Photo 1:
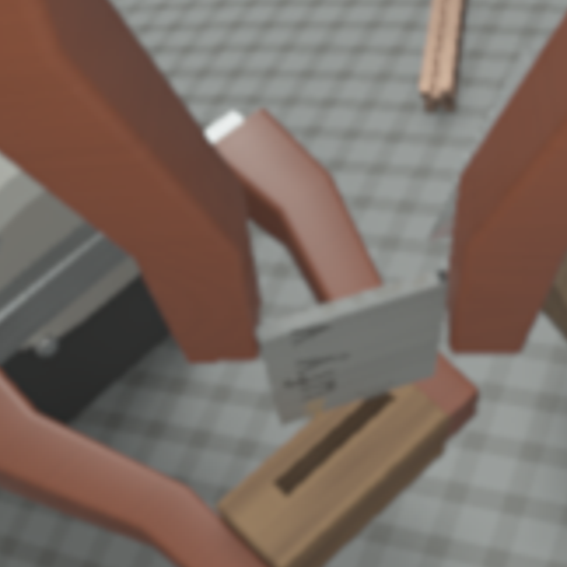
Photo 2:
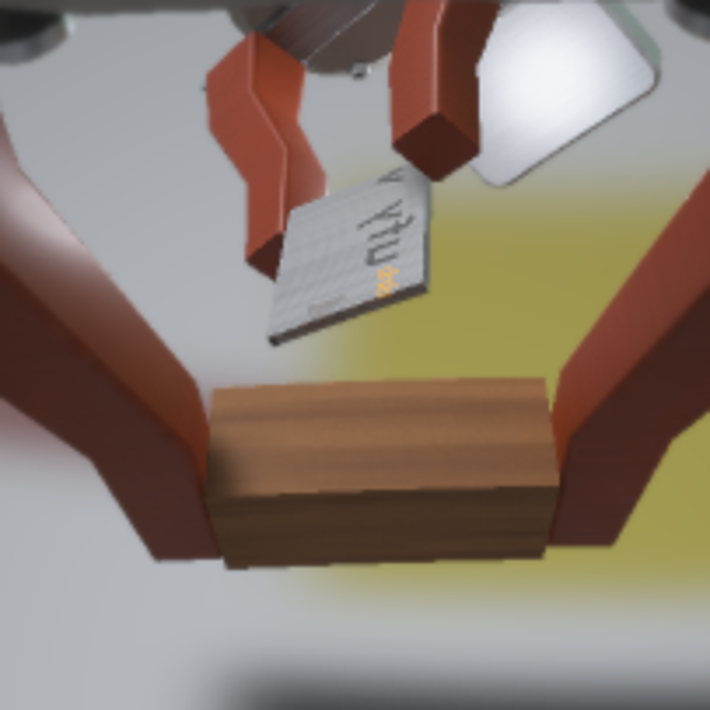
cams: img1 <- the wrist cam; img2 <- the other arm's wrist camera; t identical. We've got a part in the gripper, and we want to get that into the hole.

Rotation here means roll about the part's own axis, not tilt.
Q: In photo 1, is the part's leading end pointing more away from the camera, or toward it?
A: Away

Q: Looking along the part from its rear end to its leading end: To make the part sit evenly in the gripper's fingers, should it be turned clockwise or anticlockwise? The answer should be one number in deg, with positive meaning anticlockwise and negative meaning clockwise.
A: -17

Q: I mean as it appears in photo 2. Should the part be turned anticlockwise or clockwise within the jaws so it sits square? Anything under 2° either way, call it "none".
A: Anticlockwise
